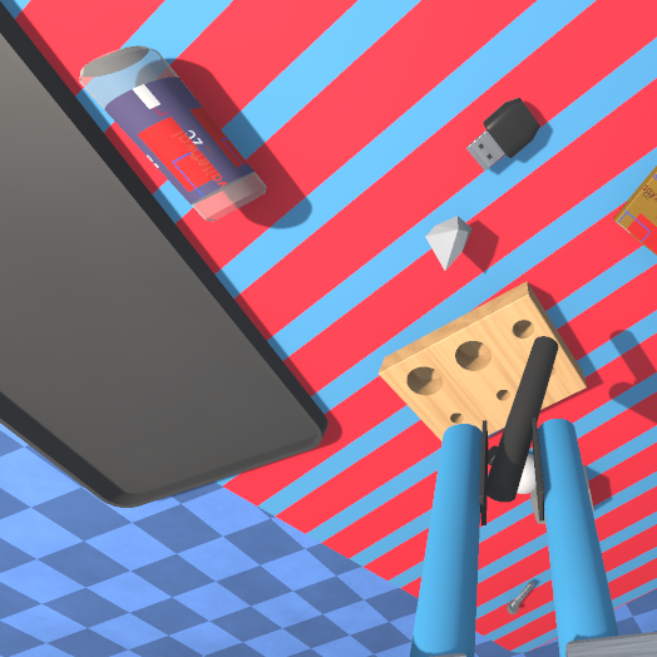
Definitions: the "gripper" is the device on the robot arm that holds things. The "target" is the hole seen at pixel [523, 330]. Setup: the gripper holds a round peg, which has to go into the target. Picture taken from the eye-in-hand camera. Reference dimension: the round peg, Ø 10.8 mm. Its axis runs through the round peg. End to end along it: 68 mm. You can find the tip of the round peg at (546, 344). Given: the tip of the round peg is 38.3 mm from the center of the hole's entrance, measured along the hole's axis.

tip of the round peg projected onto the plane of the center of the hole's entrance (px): (539, 304)
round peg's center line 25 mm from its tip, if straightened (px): (552, 378)
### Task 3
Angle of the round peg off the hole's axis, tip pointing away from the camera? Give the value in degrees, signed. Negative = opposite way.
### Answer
-15
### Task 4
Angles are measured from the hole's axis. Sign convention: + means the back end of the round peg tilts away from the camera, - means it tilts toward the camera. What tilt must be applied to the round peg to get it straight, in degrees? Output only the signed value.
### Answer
-15
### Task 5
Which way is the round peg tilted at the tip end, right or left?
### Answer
Right
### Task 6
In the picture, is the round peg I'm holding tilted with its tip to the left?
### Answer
No
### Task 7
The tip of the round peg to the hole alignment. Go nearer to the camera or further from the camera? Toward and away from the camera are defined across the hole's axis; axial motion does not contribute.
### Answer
further
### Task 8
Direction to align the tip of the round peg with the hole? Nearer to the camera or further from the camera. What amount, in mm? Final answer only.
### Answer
14 mm further
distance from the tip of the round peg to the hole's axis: 17 mm
